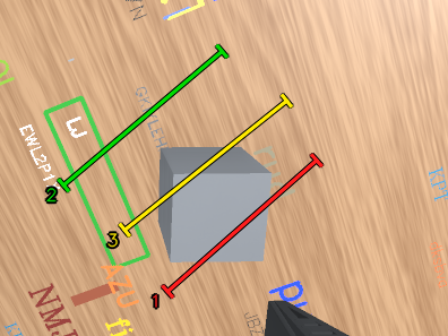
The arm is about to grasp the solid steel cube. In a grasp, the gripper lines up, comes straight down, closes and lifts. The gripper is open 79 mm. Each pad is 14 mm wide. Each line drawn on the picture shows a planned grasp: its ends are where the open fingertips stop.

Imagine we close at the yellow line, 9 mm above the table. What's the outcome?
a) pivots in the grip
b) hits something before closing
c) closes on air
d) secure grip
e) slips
d
